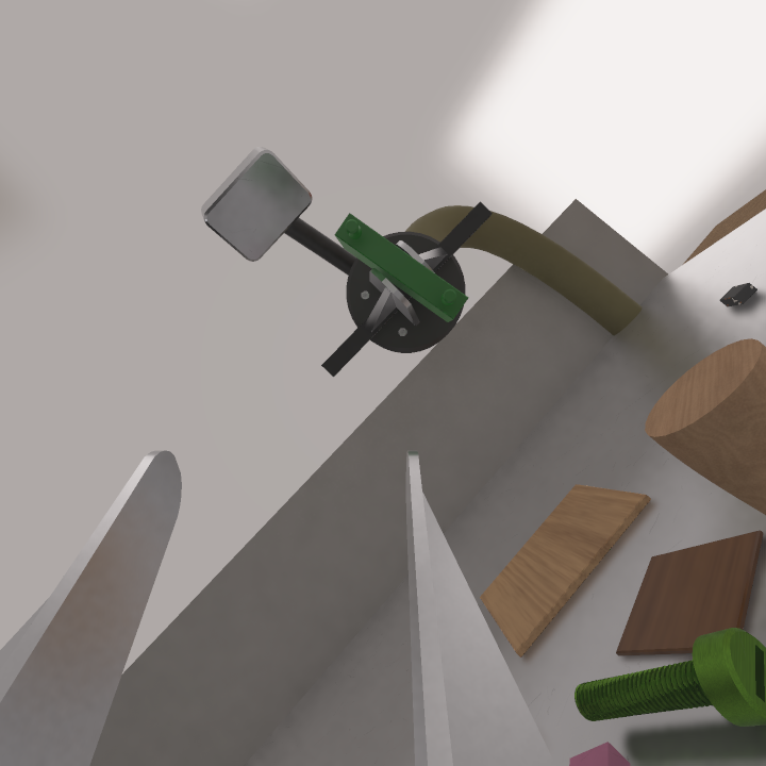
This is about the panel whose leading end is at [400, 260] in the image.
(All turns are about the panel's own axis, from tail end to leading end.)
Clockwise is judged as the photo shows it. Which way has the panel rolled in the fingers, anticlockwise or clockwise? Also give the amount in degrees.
Anticlockwise, 9 degrees
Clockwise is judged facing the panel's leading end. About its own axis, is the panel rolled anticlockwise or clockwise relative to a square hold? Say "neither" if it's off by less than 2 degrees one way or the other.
Anticlockwise
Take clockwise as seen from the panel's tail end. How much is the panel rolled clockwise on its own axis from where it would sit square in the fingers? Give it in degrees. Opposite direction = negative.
9
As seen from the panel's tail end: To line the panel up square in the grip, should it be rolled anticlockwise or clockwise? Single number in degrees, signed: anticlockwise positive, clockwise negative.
9
